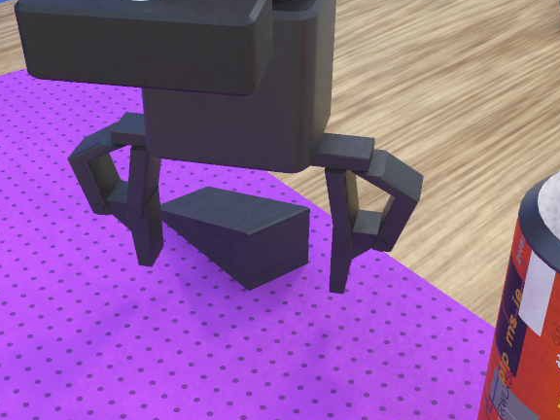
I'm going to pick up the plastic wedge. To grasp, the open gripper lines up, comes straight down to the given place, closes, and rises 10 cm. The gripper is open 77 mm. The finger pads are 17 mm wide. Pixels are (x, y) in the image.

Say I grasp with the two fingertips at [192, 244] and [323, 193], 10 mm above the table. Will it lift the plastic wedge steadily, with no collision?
Yes
